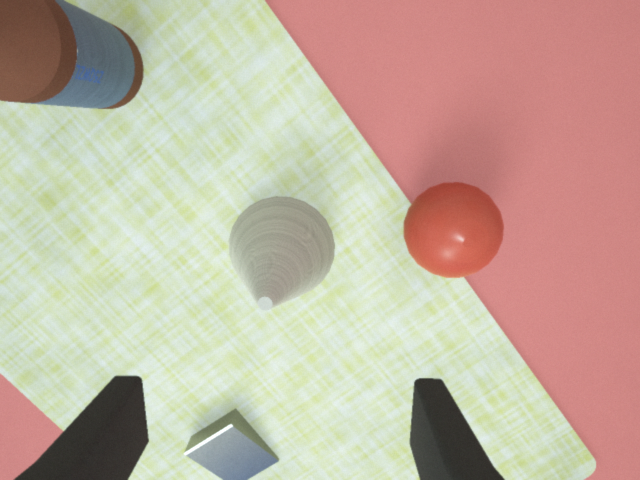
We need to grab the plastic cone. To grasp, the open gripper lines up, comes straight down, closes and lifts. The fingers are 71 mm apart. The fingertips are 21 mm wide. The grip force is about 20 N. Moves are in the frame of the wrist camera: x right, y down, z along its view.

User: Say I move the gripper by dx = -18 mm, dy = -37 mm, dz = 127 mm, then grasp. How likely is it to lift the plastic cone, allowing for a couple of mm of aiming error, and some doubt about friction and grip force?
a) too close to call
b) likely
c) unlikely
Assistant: c

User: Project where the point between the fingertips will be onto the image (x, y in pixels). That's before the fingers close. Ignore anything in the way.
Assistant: (268, 255)

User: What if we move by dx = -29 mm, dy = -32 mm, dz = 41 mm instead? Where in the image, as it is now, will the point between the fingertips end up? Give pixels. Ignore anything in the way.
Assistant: (209, 279)

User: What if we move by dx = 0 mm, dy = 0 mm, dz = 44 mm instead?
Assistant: (289, 364)

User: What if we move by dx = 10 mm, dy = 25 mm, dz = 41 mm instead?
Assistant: (316, 436)
